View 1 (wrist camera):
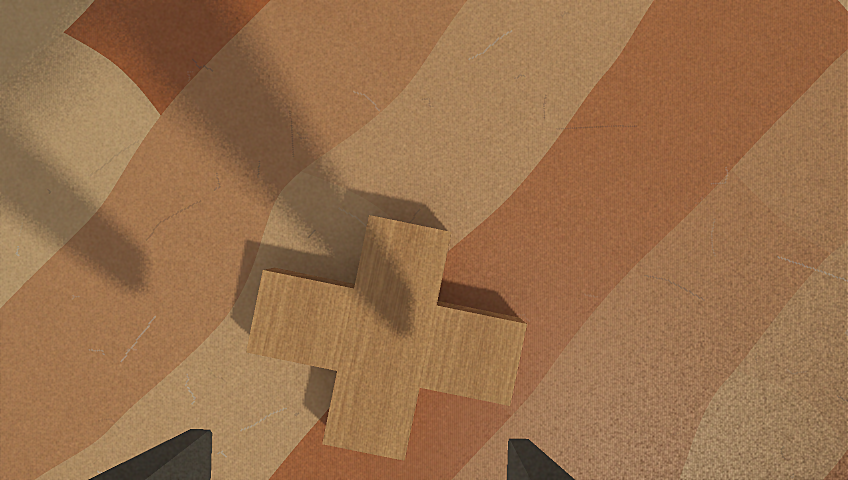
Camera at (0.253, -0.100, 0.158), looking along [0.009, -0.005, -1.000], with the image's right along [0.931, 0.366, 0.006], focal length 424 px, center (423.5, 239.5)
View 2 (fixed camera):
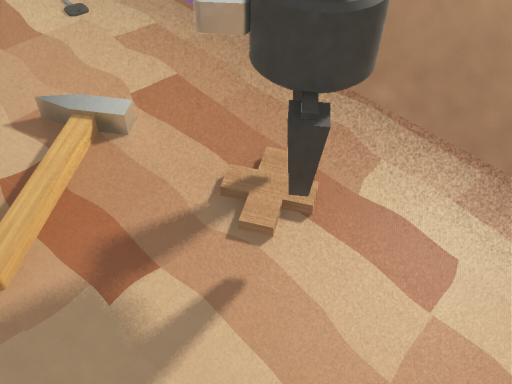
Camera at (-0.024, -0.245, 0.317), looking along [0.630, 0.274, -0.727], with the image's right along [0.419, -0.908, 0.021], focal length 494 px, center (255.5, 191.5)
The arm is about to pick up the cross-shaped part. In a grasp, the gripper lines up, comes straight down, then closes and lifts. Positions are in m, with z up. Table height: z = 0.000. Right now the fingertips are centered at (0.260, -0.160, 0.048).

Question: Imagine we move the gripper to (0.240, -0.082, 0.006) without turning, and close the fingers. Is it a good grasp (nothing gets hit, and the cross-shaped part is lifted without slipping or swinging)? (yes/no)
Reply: no

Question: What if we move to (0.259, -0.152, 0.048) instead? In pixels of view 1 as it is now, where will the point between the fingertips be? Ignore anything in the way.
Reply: (366, 429)

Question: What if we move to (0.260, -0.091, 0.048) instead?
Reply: (456, 214)

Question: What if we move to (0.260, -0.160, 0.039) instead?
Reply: (364, 443)

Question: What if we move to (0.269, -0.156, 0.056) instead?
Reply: (395, 478)

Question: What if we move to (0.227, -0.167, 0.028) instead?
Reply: (262, 409)

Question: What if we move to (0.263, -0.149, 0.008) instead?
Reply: (395, 376)
